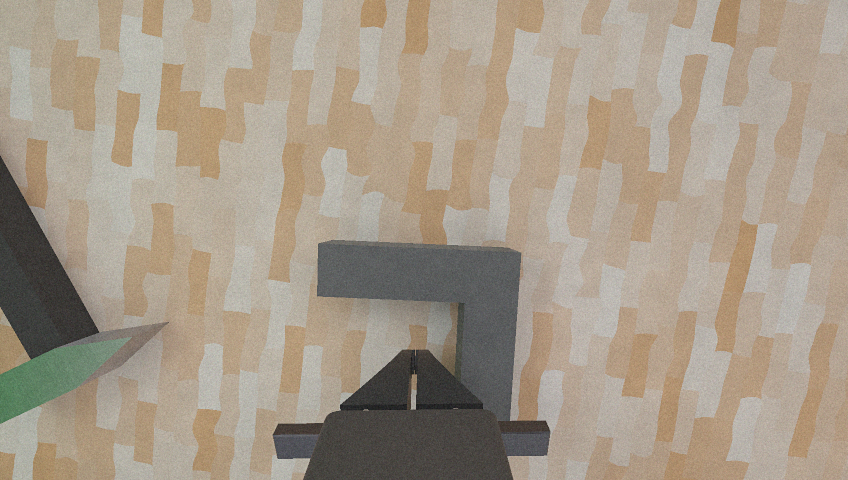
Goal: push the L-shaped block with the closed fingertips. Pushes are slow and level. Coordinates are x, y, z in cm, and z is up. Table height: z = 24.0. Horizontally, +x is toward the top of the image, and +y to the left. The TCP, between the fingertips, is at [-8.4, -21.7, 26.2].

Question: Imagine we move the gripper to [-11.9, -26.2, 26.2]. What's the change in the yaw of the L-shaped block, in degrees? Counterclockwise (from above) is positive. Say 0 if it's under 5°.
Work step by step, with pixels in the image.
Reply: The push goes from [415, 352] to [494, 410].
In the image, it goes mostly right.
The center of mass is at [450, 330]. Projected to the push's height, it's at [451, 336].
The push's line passes below the center of mass.
Pushing right, below the center of mass, turns it counterclockwise.
Answer: 18
